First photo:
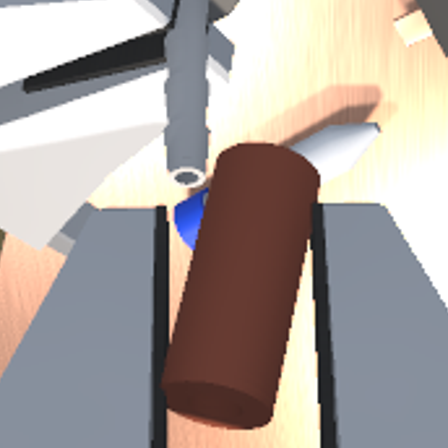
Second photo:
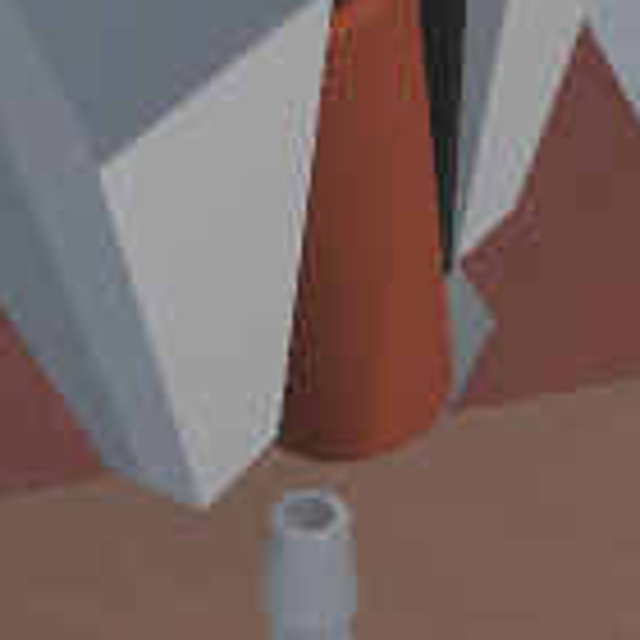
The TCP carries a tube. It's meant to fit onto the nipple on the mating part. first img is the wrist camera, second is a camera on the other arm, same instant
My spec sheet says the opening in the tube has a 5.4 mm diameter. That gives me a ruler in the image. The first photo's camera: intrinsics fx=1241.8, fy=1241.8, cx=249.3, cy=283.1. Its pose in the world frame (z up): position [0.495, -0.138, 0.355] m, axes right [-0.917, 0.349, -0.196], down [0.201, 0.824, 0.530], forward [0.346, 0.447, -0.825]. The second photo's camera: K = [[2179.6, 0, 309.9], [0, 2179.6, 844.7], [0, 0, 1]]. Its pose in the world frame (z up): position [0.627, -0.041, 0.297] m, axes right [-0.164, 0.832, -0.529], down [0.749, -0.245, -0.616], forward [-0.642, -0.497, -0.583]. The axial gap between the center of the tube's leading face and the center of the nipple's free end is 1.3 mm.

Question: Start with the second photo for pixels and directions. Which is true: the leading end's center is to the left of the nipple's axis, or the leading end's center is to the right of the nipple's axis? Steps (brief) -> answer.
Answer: Leading end at [349, 385], nipple at [310, 514]
Gap along the axis ≈ 1.3 mm
Pushed straight on, it lands at [349, 404]
Its miss has a component of 37.9 px to the right
Scale that way ≈ 19.41 px/mm
Offset = 37.9 / 19.41 = 2.0 mm
Final answer: Right
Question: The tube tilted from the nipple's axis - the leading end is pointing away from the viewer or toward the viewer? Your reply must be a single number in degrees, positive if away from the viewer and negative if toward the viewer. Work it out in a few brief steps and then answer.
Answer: If it were straight, the tube would be seen about 53° from end-on
It's seen about 42° from end-on
Its rear end leans 53 - 42 = 11° toward the viewer, so its leading end points away from the viewer
Final answer: 11
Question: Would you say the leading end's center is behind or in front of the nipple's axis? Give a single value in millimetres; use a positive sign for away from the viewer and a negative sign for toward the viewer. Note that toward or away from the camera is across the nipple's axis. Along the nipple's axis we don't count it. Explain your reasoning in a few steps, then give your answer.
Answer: The second photo: leading end at [349, 385], nipple at [310, 514]
The first photo: leading end at [268, 171], nipple at [186, 178]
Let g be the gap along the axis, d the offset away from the second photo's camera, and s the offset to the right in the second photo
s ≈ 2.0 mm
In the second photo it looks 6.7 mm out along the axis: 0.76 g + 0.65 d - 0.01 s = 6.7
In the first photo it looks -0.7 mm out along the axis: 0.85 g - 0.3 d + 0.44 s = -0.7
Solving: g = 1.3 mm, d = 8.9 mm
Final answer: 8.9
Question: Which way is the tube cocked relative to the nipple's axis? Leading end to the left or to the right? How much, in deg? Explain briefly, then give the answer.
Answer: Leading end at [349, 385]
10 mm back along its center line: [327, 245]
If it were straight, that would be at [352, 219]
The difference has a component of 24.8 px to the left
At about 20.54 px/mm, that's 24.8 / 20.54 = 1.2 mm
Its rear end leans asin(1.2 / 10) = 7° that way, so its leading end points to the right
Final answer: Right, 7°
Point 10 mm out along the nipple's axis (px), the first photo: [186, 262]
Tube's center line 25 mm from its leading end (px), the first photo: [217, 393]
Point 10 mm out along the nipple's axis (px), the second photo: [310, 350]
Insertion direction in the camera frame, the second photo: [0.00, 0.65, 0.76]
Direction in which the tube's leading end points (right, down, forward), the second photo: [0.12, 0.50, 0.86]
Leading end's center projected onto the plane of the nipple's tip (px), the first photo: [268, 160]
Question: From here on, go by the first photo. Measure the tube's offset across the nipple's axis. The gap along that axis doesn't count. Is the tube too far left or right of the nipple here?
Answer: right
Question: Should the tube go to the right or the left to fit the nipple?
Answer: It should go to the left.
